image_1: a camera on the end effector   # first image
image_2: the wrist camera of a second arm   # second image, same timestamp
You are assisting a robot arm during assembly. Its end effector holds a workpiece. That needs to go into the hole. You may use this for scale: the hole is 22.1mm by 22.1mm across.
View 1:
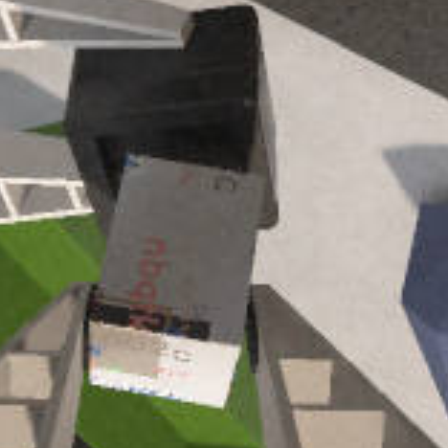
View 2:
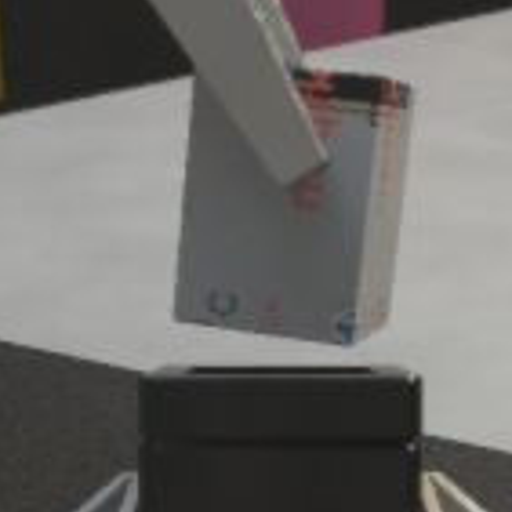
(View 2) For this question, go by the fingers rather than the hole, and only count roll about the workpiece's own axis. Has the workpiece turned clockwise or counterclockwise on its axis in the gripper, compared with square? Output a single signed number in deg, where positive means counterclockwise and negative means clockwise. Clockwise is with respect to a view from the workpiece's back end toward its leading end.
-3
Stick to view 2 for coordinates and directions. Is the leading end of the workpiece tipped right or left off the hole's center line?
Left
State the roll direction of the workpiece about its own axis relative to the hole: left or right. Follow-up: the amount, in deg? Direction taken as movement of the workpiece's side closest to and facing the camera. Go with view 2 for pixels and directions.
Left, 15°
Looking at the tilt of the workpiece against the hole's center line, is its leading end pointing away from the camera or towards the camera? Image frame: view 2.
Away
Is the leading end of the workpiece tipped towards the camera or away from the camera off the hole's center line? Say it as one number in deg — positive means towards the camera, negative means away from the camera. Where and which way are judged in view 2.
-8
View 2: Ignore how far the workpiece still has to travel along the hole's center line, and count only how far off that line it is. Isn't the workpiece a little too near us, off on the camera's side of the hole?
No
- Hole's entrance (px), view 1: (174, 177)
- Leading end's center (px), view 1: (191, 203)
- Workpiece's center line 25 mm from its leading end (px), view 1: (165, 340)
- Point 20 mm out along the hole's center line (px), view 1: (169, 273)
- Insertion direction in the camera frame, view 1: [0.07, -0.76, 0.64]
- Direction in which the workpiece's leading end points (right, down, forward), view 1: [0.18, -0.83, 0.53]
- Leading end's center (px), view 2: (285, 323)
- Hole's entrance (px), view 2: (280, 370)
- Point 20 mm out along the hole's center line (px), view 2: (280, 200)
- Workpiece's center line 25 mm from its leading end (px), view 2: (307, 111)
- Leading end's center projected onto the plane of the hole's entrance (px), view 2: (285, 369)
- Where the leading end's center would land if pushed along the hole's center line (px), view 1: (192, 178)
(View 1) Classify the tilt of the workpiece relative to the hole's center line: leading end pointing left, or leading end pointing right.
Right
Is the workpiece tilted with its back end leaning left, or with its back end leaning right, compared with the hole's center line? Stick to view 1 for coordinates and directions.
Left
